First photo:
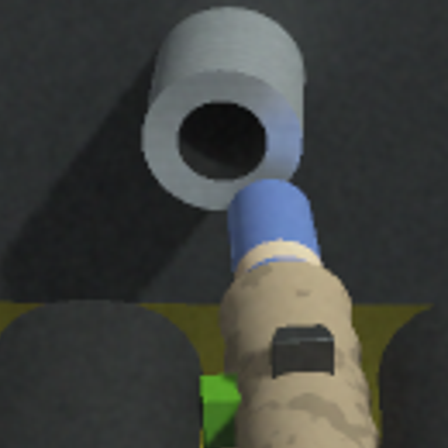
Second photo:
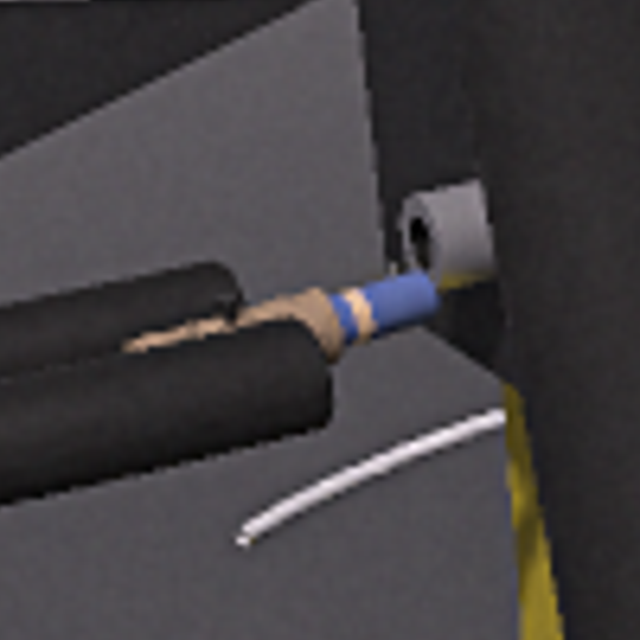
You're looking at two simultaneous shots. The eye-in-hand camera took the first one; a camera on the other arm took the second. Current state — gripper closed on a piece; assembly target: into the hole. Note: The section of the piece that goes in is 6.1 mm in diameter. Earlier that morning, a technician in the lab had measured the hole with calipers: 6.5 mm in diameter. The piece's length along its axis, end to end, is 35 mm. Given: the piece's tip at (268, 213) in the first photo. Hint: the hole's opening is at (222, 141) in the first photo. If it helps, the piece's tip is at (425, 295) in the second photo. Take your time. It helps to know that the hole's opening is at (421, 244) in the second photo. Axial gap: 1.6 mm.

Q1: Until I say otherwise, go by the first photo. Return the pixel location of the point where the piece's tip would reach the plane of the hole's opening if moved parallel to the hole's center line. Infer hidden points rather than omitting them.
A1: (269, 202)
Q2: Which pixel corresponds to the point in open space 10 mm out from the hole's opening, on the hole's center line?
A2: (213, 212)
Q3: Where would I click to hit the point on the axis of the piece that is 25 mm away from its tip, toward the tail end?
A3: (303, 426)
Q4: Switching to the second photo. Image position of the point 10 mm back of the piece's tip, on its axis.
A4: (347, 319)
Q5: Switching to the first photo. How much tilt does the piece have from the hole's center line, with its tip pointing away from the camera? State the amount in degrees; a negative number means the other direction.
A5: 0
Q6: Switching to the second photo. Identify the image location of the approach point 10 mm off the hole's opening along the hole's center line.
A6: (340, 262)
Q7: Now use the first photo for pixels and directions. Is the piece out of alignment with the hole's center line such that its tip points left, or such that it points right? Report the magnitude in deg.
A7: left, 7°
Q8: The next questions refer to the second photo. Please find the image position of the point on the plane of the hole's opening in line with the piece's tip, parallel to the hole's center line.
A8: (437, 292)
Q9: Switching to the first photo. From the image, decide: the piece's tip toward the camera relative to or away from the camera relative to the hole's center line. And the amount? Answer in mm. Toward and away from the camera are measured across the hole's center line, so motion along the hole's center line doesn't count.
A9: away, 4.7 mm
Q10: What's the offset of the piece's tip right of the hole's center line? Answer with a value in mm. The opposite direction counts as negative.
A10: 3.8
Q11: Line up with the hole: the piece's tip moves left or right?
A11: left
